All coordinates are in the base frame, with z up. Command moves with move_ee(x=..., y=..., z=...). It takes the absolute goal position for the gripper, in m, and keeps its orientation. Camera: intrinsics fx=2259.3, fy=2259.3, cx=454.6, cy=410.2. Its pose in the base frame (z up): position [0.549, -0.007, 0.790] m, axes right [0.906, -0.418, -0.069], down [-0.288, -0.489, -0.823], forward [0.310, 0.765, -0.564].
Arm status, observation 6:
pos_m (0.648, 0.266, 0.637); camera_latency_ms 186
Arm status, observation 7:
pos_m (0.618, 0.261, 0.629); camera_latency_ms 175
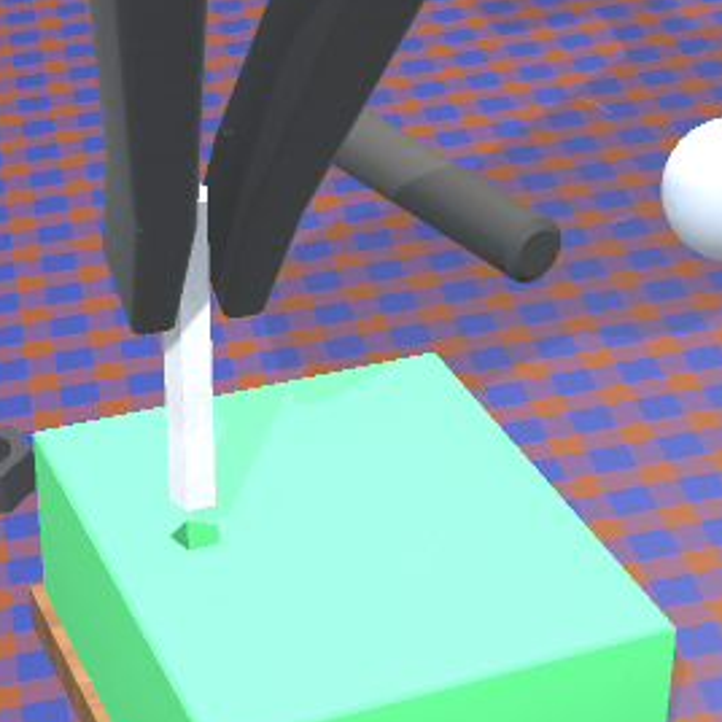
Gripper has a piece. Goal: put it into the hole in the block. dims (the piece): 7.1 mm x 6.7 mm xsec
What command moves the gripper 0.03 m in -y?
move_ee(x=0.618, y=0.231, z=0.629)
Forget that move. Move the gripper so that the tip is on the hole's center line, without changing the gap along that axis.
move_ee(x=0.618, y=0.261, z=0.629)
